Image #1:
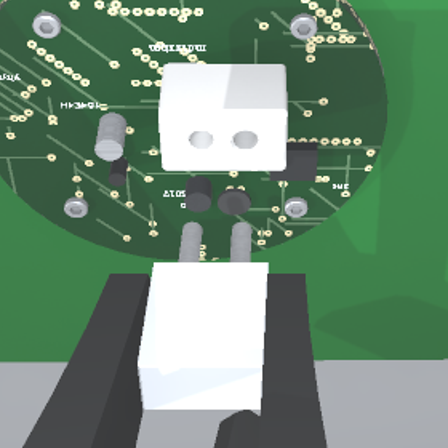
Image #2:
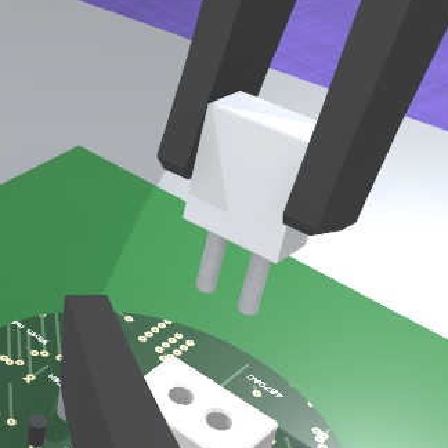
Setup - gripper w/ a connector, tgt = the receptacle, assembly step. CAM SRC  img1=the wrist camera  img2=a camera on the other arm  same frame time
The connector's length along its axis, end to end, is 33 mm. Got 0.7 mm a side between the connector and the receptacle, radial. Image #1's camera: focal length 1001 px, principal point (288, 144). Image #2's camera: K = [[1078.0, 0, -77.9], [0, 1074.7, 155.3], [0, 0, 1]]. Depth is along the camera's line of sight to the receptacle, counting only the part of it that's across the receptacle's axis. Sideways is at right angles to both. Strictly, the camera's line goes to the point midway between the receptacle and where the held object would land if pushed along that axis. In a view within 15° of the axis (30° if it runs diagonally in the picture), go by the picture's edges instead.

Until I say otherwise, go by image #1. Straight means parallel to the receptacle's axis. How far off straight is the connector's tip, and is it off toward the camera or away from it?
6°, away from the camera
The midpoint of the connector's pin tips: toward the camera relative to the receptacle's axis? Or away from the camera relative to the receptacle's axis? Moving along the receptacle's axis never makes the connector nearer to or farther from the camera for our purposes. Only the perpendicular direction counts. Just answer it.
toward
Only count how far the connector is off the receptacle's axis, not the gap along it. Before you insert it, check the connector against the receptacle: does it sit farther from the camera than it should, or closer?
Closer
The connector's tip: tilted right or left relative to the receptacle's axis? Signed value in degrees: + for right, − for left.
2
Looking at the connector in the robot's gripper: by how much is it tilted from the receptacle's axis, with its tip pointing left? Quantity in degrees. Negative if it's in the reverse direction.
-2
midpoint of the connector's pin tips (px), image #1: (217, 229)
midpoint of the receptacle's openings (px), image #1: (223, 141)
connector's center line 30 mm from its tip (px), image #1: (204, 370)
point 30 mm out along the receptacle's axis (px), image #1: (219, 266)
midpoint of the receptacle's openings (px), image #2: (200, 406)
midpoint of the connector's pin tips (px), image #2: (226, 298)
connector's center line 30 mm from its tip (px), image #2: (267, 135)
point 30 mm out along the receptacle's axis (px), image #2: (231, 271)
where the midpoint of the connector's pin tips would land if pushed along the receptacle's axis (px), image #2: (202, 401)
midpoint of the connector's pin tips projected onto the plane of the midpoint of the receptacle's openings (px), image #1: (220, 136)
